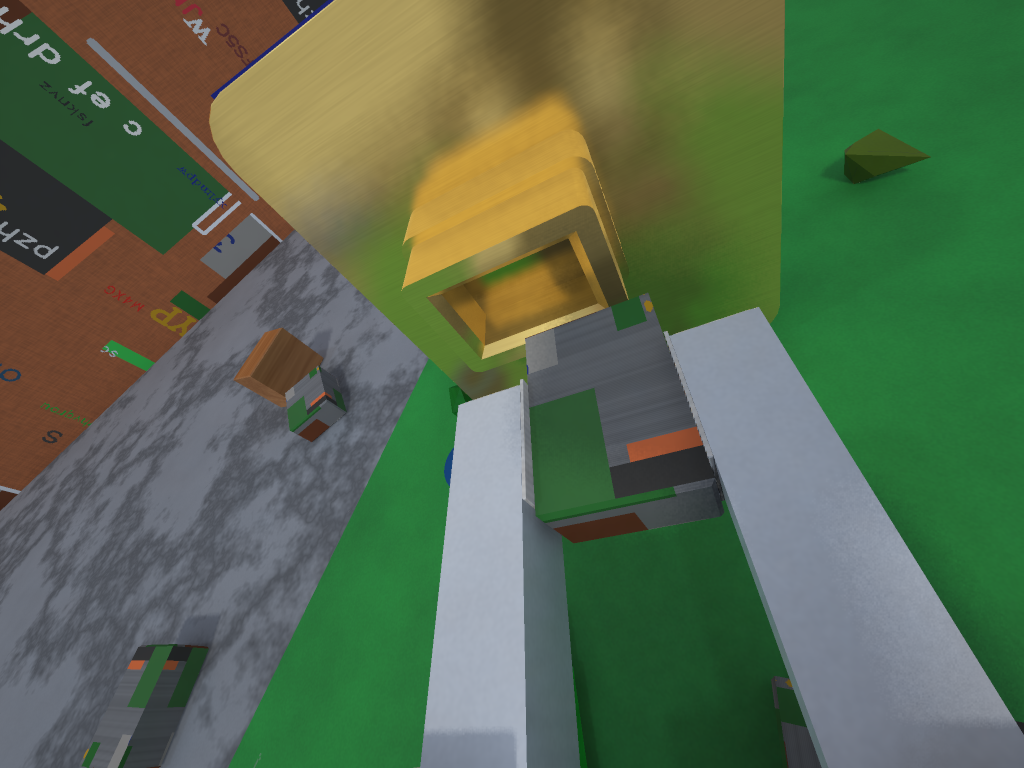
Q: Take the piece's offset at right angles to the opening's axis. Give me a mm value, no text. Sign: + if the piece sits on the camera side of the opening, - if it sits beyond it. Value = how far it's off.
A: -5.1

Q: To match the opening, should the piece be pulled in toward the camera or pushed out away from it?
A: Pulled in

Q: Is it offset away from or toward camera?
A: Away

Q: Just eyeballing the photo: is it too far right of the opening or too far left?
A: It's too far right.

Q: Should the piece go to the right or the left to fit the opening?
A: It should go to the left.

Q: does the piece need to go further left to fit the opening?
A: yes
